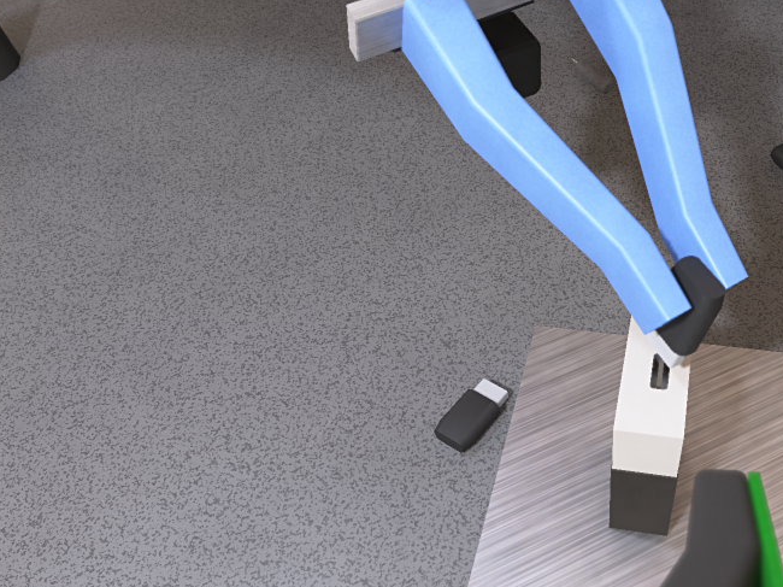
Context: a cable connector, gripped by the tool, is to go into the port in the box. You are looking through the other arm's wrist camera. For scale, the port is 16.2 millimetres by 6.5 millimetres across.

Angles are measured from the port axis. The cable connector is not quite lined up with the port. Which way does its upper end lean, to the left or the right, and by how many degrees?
To the right, 14.0°
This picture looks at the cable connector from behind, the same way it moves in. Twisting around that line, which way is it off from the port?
Counterclockwise.
